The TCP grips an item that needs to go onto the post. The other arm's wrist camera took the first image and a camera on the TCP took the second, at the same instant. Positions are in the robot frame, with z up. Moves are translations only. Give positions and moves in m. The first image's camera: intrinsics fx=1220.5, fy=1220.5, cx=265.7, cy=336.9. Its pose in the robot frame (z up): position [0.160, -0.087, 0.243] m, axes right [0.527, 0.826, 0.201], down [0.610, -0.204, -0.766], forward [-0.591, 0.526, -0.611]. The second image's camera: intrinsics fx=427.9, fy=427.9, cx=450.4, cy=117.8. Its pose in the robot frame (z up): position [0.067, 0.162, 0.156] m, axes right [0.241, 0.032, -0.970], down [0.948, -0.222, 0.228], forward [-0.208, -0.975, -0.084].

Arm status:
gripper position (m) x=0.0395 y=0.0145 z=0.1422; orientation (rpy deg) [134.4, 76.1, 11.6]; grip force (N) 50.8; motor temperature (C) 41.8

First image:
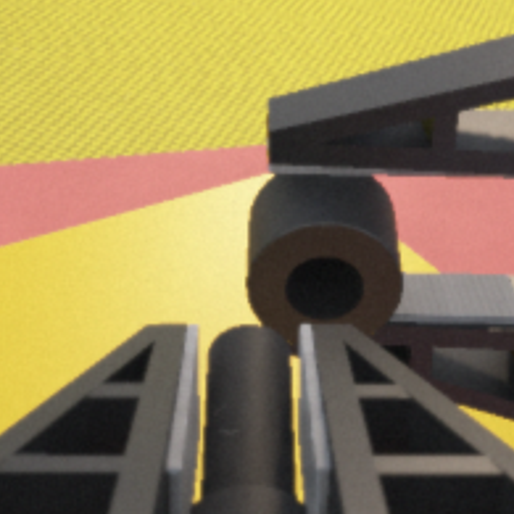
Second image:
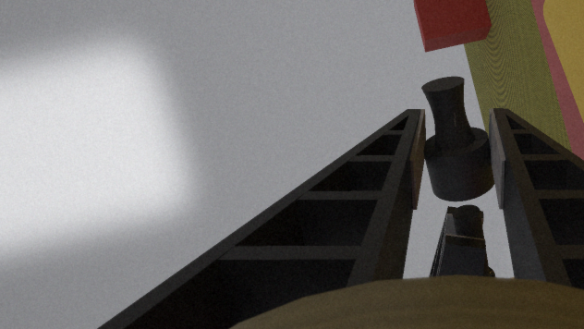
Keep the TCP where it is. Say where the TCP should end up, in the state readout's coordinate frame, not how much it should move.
x=0.0395 y=0.0145 z=0.1422
